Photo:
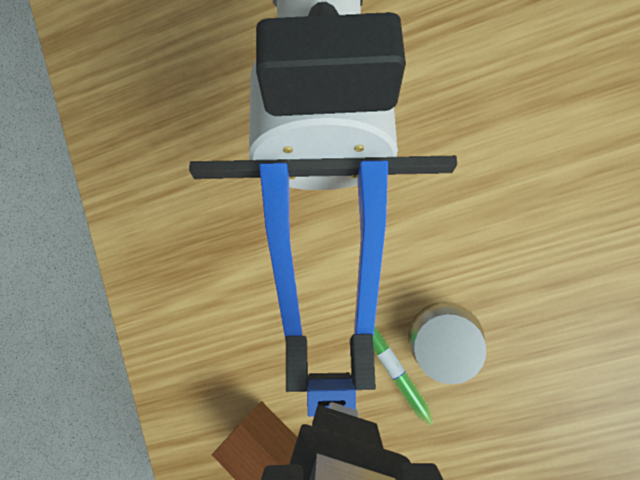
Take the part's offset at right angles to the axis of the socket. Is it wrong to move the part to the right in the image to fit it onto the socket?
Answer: Yes
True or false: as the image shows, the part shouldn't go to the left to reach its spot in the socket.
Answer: False
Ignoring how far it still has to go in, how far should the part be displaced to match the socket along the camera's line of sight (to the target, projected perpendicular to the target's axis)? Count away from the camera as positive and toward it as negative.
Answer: +1 mm
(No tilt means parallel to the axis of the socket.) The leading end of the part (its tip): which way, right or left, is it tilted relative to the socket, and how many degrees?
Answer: Right, 2°
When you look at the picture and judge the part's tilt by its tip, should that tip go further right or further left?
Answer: The tip should go further left.
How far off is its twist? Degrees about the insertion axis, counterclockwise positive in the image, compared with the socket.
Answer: -18
